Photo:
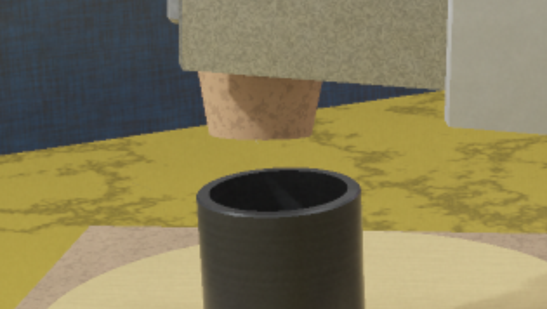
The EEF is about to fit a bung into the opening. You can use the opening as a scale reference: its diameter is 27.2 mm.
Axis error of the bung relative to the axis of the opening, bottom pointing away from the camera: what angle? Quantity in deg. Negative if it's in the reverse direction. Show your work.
If it were straight, the bung would be seen about 75° from end-on
It's seen about 84° from end-on
Its top leans 84 - 75 = 9° farther from the camera, so its bottom points closer to the camera
Final answer: -9
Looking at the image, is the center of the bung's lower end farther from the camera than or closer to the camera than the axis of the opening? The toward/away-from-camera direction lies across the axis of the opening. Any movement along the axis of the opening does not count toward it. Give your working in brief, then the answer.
Bottom at (260, 134), opening at (278, 190)
Gap along the axis ≈ 9.5 mm
Pushed straight in, it lands at (262, 180)
Its miss has a component of 10.5 px farther from the camera
Scale that way ≈ 1.47 px/mm
Offset = 10.5 / 1.47 = 7.1 mm
Final answer: Farther
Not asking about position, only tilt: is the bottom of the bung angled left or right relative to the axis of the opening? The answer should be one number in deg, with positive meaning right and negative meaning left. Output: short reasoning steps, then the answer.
Bottom at (260, 134)
10 mm back along its center line: (260, 83)
If it were straight, that would be at (257, 85)
The difference has a component of 3.1 px right
At about 5.1 px/mm, that's 3.1 / 5.1 = 0.6 mm
Its top leans asin(0.6 / 10) = 3° that way, so its bottom points left
Final answer: -3
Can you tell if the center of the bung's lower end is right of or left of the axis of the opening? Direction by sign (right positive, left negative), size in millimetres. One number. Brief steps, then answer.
Bottom at (260, 134), opening at (278, 190)
Gap along the axis ≈ 9.5 mm
Pushed straight in, it lands at (262, 180)
Its miss has a component of 14.9 px left
Scale that way ≈ 5.08 px/mm
Offset = 14.9 / 5.08 = 2.9 mm
Final answer: -2.9
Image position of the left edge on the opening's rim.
(208, 193)
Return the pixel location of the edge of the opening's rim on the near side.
(279, 211)
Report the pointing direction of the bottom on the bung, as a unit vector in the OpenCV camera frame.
[-0.01, 0.98, 0.18]
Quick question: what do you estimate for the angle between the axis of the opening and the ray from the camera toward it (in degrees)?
73°
